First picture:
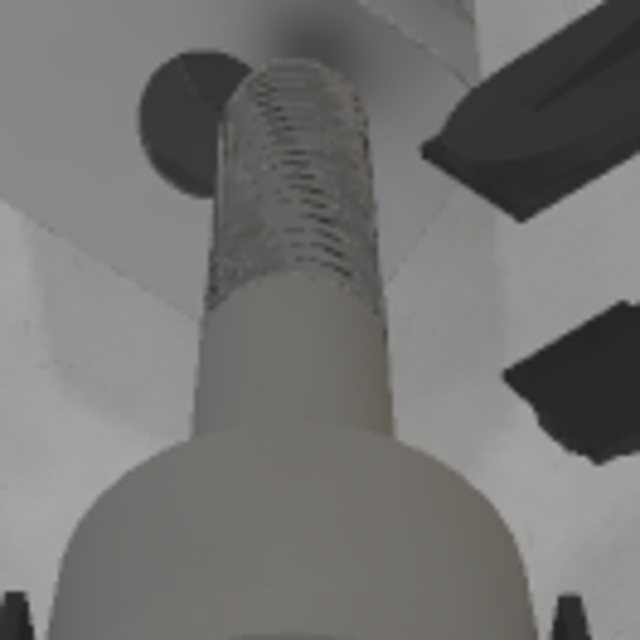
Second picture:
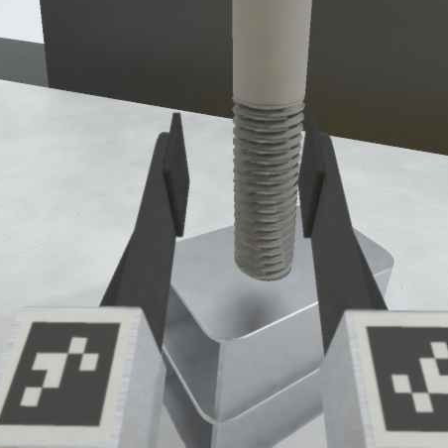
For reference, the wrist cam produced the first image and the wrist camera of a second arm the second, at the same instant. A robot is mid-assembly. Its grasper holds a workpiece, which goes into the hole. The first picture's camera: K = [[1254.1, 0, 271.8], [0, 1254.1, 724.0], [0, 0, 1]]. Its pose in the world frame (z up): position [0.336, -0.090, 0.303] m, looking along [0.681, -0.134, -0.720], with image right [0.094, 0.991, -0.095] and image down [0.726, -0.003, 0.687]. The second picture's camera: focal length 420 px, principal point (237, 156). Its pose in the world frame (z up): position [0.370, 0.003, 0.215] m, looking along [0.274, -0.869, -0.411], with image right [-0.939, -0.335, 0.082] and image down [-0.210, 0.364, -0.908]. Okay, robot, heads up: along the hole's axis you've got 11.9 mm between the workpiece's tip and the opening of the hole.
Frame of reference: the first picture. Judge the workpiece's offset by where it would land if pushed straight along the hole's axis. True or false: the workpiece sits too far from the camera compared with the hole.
False
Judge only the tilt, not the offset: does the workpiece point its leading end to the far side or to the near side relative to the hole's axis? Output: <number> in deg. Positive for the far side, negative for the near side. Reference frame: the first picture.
-2
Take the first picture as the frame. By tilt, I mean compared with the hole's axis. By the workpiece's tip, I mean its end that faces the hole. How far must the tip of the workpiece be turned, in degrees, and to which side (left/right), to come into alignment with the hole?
5 degrees, right
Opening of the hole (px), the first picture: (208, 127)
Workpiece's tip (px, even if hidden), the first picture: (294, 133)
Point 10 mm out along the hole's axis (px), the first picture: (198, 152)
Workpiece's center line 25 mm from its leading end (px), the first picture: (294, 218)
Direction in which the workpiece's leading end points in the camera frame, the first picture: [0.01, -0.73, 0.68]
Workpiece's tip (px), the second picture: (263, 259)
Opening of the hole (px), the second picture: (264, 262)
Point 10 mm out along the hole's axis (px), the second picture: (267, 240)
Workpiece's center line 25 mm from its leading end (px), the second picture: (265, 196)
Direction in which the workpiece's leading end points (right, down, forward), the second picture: [0.00, 0.89, 0.46]
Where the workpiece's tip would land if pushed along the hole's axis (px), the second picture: (259, 287)
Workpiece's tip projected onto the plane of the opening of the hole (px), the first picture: (301, 104)
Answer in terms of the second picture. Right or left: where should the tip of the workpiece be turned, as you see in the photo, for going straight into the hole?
left
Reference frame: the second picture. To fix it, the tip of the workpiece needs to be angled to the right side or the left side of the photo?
It needs to be angled to the left side.
